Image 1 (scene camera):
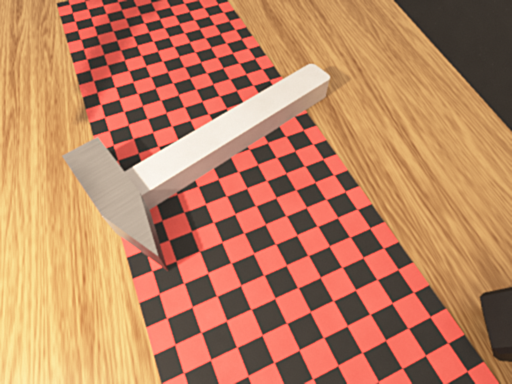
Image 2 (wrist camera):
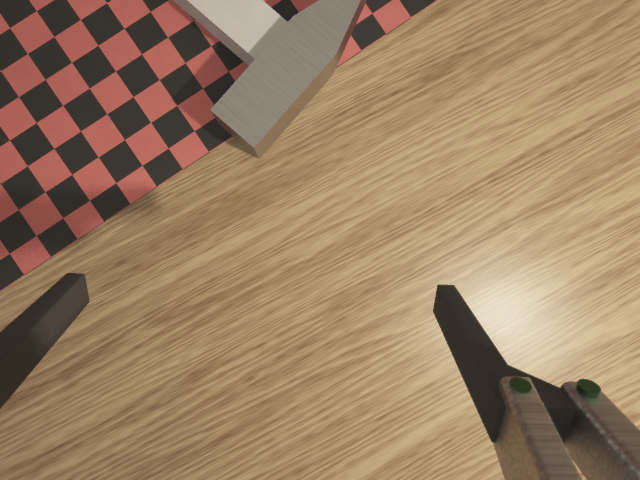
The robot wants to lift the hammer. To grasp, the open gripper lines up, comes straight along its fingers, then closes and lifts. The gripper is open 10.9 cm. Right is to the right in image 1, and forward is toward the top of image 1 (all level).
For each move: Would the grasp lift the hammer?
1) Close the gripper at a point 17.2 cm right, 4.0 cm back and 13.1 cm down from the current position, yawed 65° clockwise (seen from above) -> No
